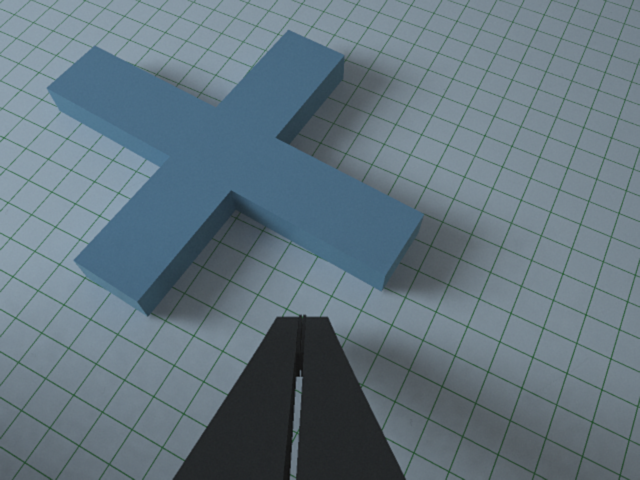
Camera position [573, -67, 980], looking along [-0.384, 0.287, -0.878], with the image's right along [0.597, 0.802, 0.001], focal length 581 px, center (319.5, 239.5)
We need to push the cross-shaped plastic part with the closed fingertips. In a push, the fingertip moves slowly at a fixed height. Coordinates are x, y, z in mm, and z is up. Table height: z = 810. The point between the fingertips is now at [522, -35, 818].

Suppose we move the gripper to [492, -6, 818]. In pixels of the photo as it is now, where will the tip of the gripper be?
[322, 204]

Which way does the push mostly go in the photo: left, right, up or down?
up

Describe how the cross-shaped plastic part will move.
It slides, and turns counterclockwise by about 15° (seen from above).

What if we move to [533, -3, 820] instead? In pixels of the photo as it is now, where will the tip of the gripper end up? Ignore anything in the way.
[408, 288]
